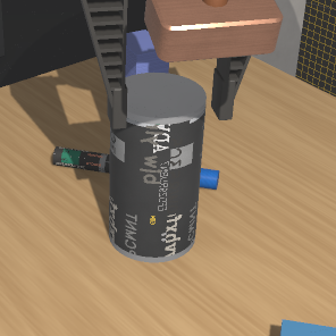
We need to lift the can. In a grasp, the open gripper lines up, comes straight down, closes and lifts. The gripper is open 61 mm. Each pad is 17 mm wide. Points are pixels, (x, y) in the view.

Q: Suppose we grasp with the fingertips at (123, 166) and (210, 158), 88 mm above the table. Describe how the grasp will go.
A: It slips out as the fingers close.
